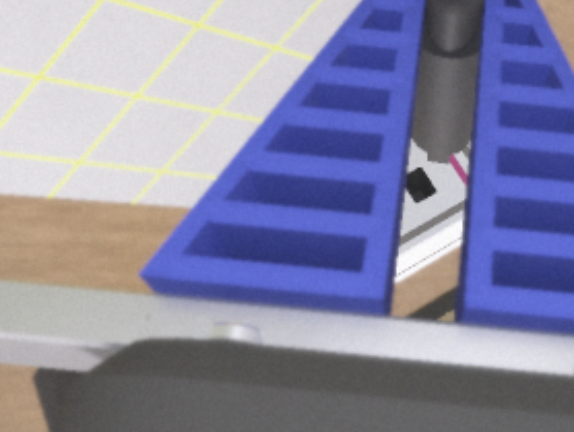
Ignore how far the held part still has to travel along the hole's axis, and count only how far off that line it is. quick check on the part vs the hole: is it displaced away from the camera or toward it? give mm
away from the camera, 4.5 mm
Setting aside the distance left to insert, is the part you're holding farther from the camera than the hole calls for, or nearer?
Farther
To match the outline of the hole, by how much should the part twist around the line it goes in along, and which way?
Anticlockwise, 40°.
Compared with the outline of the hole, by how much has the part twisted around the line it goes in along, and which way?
Clockwise, 40°.
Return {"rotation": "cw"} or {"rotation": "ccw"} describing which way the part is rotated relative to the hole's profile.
{"rotation": "cw"}
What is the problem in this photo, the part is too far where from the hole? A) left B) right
B
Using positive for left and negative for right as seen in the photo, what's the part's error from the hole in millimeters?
-3.8 mm
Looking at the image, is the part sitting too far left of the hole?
No
